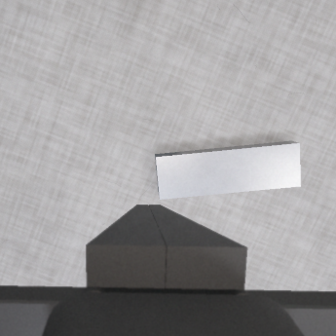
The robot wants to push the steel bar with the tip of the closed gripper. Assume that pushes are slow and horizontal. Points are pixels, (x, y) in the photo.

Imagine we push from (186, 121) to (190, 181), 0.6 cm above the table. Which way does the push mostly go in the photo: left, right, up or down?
down

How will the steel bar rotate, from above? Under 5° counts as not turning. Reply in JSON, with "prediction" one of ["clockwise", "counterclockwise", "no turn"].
{"prediction": "counterclockwise"}
